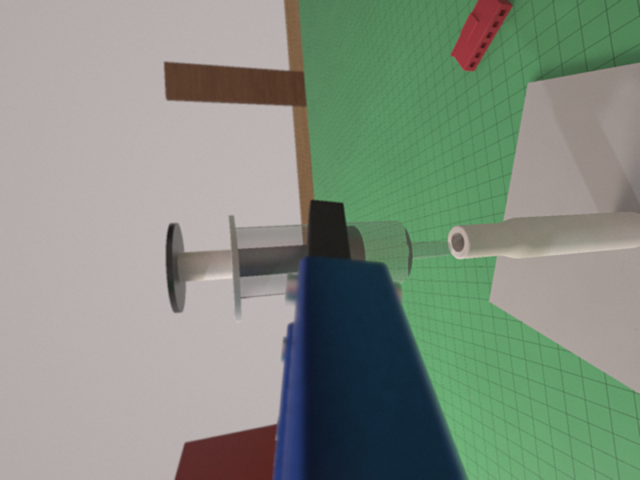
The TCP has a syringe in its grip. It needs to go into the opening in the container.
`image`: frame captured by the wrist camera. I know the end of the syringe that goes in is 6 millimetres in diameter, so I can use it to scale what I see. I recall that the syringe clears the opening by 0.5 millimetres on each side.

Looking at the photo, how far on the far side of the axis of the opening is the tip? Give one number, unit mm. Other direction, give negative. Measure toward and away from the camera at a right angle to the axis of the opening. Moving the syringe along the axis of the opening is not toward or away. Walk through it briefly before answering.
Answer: Tip at [447, 248], opening at [457, 242]
Gap along the axis ≈ 5.3 mm
Pushed straight in, it lands at [460, 247]
Its miss has a component of 2.7 px closer to the camera
Scale that way ≈ 1.92 px/mm
Offset = 2.7 / 1.92 = 1.4 mm
Answer: -1.4
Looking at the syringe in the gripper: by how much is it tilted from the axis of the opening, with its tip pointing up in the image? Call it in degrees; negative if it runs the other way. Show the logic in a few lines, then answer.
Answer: Tip at [447, 248]
50 mm back along its center line: [301, 258]
If it were straight, that would be at [301, 259]
The difference has a component of 0.8 px up in the image
At about 3.37 px/mm, that's 0.8 / 3.37 = 0.2 mm
Its back end leans asin(0.2 / 50) = 0° that way
Answer: 0
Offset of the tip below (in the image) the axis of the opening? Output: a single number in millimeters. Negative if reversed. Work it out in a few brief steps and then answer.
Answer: Tip at [447, 248], opening at [457, 242]
Gap along the axis ≈ 5.3 mm
Pushed straight in, it lands at [460, 247]
Its miss has a component of 5.3 px down in the image
Scale that way ≈ 2.93 px/mm
Offset = 5.3 / 2.93 = 1.8 mm
Answer: 1.8
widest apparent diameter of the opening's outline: 20 px
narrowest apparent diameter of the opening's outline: 13 px
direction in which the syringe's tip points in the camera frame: [0.96, -0.05, 0.26]
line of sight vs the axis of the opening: 53°
